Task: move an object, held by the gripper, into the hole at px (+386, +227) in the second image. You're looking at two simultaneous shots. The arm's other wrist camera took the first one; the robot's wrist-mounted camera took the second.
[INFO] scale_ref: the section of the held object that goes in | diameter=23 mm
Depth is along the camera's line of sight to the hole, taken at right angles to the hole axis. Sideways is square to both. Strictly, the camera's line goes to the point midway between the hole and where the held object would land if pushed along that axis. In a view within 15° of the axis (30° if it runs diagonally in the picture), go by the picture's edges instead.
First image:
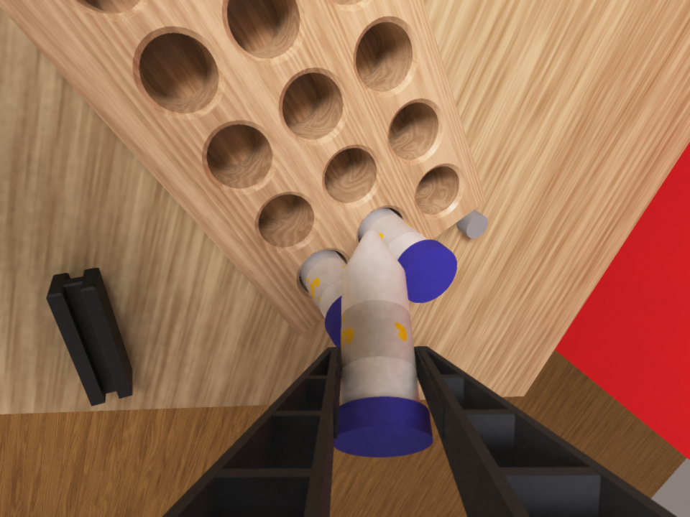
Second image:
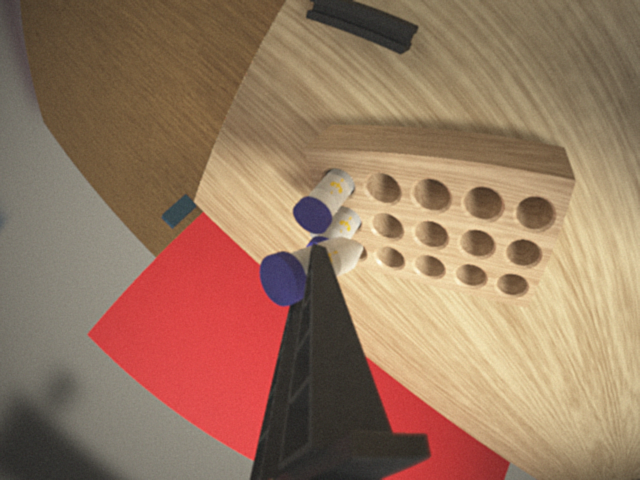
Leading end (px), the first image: (371, 235)
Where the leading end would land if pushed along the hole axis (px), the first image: (336, 201)
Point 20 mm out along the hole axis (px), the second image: (377, 244)
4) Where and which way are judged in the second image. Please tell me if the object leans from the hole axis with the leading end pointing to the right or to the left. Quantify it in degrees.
18.8 deg right
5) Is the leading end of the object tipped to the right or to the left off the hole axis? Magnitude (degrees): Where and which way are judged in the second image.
18.8 deg right
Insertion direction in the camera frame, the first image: [-0.39, -0.47, 0.79]
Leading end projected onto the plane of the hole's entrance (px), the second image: (379, 214)
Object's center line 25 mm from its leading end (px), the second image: (338, 255)
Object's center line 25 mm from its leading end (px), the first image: (373, 286)
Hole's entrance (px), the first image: (353, 177)
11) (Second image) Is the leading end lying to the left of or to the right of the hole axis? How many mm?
10.1 mm left
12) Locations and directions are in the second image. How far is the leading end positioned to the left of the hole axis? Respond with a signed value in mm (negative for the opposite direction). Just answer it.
10.1
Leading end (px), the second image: (359, 246)
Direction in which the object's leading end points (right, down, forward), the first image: [0.00, -0.76, 0.64]
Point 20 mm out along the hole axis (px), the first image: (372, 193)
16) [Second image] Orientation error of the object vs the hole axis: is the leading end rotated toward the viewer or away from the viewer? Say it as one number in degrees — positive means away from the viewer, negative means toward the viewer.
23.2
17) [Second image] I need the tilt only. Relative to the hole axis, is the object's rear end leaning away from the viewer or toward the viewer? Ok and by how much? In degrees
23.2 deg toward
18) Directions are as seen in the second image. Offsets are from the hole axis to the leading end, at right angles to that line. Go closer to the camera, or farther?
Farther.
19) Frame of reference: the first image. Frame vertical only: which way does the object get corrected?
Toward the top
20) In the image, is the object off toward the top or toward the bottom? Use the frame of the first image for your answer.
Bottom
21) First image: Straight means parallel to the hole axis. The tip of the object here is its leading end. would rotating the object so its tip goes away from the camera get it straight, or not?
no
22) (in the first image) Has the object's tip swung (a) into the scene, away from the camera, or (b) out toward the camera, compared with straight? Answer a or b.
a
